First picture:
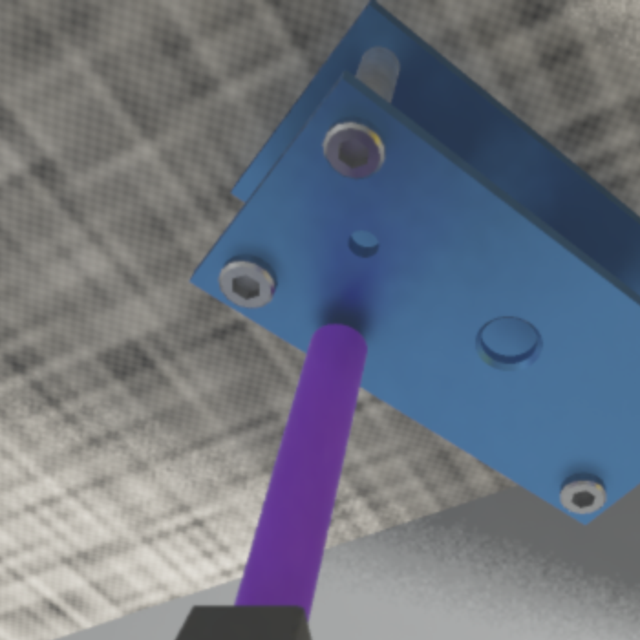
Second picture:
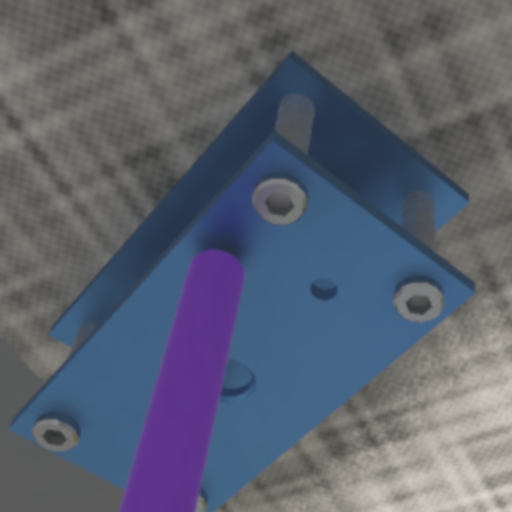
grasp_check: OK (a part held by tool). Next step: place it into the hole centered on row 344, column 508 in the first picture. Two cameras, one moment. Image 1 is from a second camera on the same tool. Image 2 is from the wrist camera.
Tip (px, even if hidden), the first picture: [340, 343]
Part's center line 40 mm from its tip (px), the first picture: [280, 579]
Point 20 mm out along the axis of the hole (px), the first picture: [503, 445]
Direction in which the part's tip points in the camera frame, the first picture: [0.00, -0.67, 0.75]
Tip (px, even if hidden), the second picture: [218, 268]
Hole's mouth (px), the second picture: [225, 381]
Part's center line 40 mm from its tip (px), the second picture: [160, 499]
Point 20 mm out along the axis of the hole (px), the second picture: [204, 483]
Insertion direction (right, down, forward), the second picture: [0.00, -0.67, 0.75]
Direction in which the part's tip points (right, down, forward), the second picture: [0.00, -0.67, 0.75]
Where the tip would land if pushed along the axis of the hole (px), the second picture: [219, 261]
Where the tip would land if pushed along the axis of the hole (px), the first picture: [342, 335]
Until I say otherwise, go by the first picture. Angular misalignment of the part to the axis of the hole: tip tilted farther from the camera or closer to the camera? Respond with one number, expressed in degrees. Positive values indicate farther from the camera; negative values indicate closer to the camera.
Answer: 0.0
